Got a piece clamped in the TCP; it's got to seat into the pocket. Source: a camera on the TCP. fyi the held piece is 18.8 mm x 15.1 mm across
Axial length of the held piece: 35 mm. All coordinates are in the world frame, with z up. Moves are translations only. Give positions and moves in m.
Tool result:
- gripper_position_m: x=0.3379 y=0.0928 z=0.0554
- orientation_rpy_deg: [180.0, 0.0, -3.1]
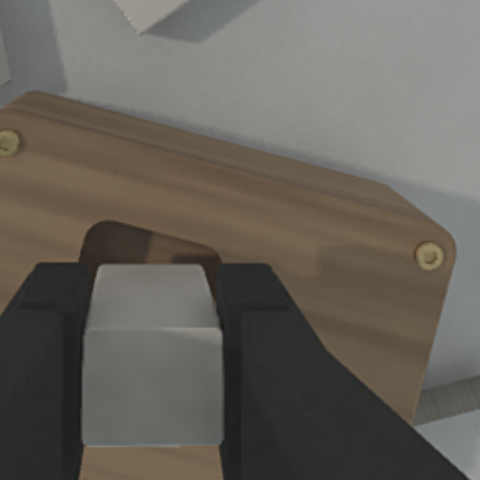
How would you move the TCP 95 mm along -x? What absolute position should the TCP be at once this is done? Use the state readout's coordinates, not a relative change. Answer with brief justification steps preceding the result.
Now at x=0.3379 y=0.0928 z=0.0554
Move by x=-0.0950 y=0.0000 z=0.0000
x: 0.3379 - 0.0950 = 0.2429
y: 0.0928 + 0.0000 = 0.0928
z: 0.0554 + 0.0000 = 0.0554
Answer: x=0.2429 y=0.0928 z=0.0554
